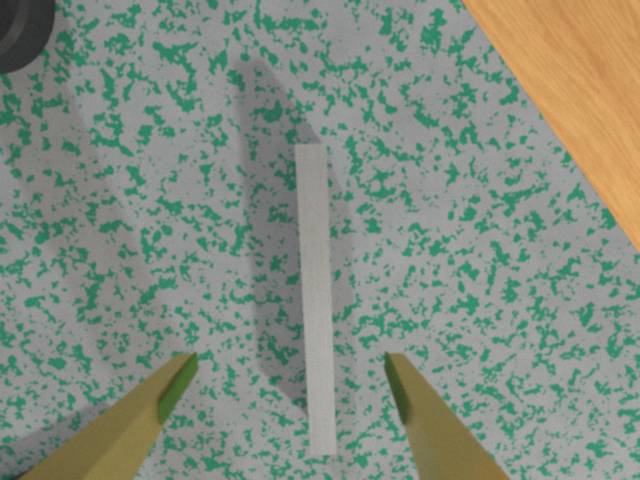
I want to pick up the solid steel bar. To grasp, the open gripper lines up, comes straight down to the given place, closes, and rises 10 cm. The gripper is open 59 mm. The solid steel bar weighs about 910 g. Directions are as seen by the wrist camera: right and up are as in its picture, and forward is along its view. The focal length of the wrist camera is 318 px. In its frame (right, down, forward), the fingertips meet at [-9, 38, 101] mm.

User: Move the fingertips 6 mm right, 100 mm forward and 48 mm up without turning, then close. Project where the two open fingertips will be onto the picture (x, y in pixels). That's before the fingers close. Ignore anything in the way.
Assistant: [268, 225] and [361, 224]

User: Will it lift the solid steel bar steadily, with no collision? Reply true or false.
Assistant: false
